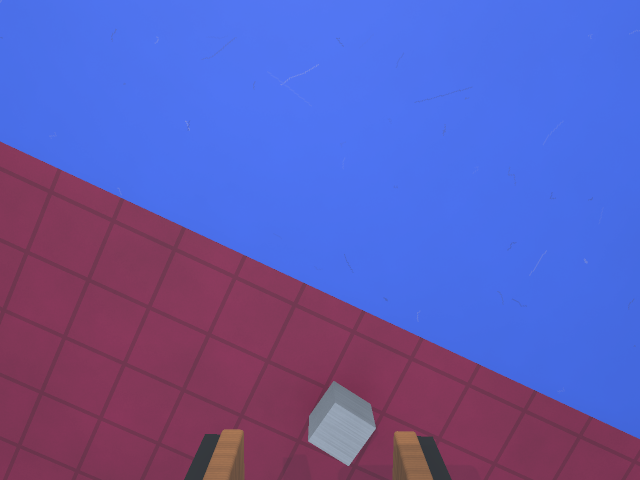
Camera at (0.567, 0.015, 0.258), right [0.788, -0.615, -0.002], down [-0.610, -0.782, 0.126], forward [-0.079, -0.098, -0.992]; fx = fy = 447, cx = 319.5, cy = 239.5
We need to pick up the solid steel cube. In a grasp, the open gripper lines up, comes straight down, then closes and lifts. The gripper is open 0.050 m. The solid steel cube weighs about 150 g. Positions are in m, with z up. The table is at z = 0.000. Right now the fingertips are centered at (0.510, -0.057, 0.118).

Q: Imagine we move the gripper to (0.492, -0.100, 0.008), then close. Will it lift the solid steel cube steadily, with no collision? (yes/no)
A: yes
